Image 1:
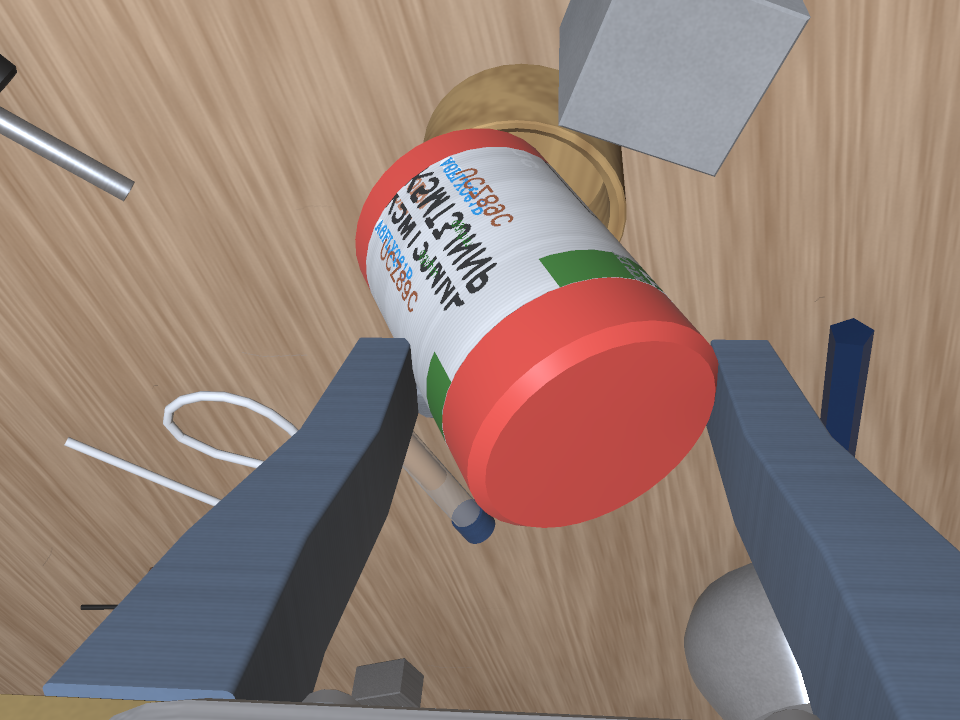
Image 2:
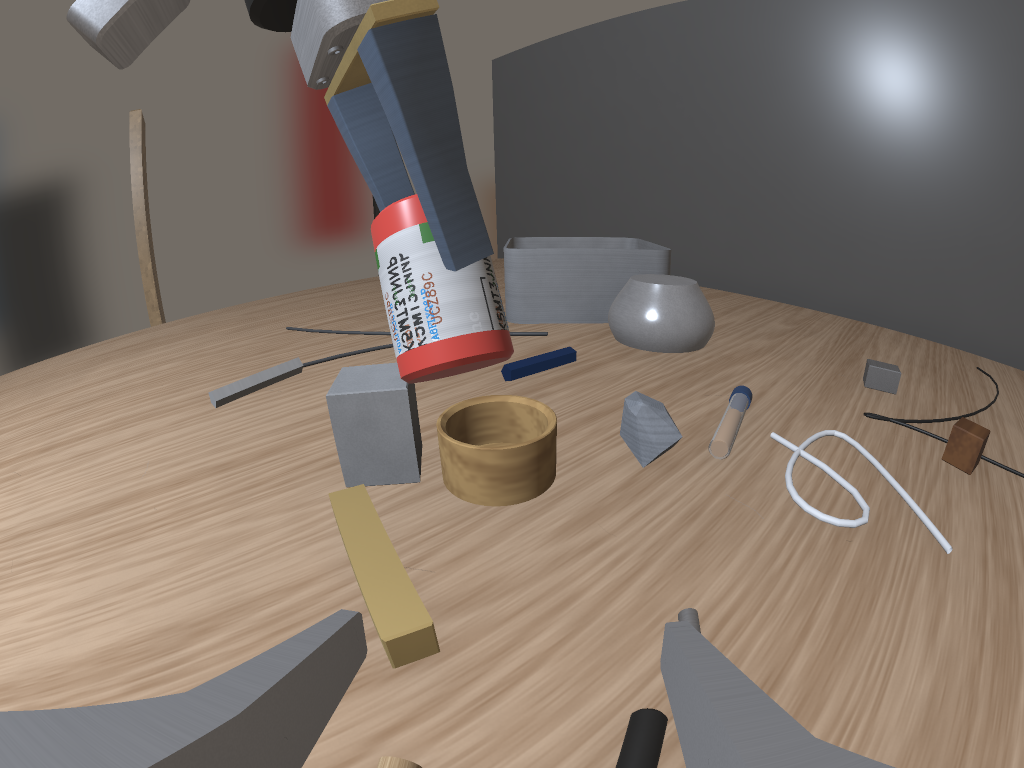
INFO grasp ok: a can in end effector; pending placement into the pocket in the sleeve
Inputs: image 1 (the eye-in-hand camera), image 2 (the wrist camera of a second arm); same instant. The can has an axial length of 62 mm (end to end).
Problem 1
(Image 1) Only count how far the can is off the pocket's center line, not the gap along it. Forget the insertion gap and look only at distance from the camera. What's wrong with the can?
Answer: Too close to the camera.

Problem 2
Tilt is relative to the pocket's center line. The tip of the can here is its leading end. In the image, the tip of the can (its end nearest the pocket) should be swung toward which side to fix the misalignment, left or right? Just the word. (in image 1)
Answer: right

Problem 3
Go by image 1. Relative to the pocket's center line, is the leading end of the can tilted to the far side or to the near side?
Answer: far side

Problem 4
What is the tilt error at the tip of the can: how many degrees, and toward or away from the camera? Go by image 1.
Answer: 4° away from the camera

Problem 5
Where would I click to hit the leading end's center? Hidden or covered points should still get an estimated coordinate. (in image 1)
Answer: x=456, y=222

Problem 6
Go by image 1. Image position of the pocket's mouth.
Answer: x=517, y=219

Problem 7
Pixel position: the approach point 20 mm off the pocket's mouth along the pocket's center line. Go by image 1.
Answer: x=513, y=272

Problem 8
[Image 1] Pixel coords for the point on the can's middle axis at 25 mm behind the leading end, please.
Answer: x=505, y=296

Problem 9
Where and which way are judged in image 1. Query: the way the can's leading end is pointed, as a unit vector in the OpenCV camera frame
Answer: [-0.37, -0.63, 0.68]

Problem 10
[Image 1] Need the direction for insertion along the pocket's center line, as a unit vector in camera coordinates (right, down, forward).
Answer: [0.07, -0.70, 0.71]

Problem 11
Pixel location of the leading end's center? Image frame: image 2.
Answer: x=458, y=370

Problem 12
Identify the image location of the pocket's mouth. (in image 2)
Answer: x=496, y=418

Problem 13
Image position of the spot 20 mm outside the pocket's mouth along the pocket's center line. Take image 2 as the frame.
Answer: x=494, y=374

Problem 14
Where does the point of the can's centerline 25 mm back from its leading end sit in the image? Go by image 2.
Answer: x=443, y=305

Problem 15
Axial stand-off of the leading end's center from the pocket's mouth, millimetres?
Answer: 28.8 mm

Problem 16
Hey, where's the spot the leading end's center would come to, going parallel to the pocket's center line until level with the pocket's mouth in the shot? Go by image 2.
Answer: x=464, y=440

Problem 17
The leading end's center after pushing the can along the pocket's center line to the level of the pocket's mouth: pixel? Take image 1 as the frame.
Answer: x=467, y=146

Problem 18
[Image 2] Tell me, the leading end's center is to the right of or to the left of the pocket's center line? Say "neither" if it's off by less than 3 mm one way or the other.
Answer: left

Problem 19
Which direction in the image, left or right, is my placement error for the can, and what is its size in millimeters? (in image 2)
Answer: Left, 13.5 mm

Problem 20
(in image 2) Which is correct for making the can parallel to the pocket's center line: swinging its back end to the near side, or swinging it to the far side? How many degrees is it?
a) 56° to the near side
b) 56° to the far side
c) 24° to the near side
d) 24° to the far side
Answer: c

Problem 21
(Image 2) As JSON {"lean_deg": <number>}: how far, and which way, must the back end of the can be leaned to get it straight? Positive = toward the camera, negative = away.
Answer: {"lean_deg": 24}
